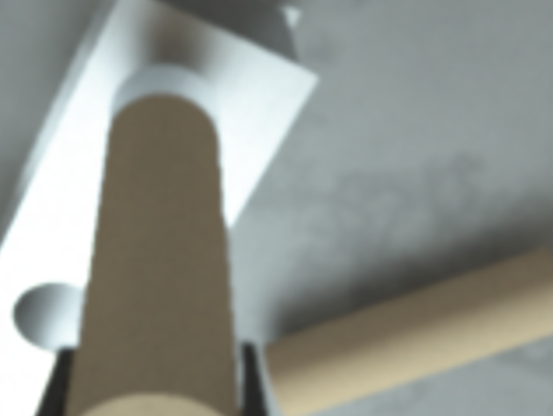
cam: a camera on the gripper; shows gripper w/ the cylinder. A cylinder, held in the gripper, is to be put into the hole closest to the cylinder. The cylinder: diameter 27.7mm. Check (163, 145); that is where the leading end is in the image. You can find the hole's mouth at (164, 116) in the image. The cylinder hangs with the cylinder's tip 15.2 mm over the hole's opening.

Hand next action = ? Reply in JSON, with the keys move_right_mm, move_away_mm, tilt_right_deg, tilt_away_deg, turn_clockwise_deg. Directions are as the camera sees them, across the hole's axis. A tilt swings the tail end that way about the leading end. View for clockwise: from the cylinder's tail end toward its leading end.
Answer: {"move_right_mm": 0.1, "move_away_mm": 0.0, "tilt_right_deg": 0, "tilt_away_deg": 0, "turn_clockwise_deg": 0}
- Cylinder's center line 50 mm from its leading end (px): (158, 268)
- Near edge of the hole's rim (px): (166, 65)
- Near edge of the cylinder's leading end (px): (164, 92)
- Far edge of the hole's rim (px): (162, 165)
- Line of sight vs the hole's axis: 26.7°
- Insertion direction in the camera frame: [-0.04, -0.56, 0.83]
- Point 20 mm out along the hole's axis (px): (163, 155)
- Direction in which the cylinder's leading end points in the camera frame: [-0.04, -0.56, 0.83]
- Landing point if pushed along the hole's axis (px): (164, 116)
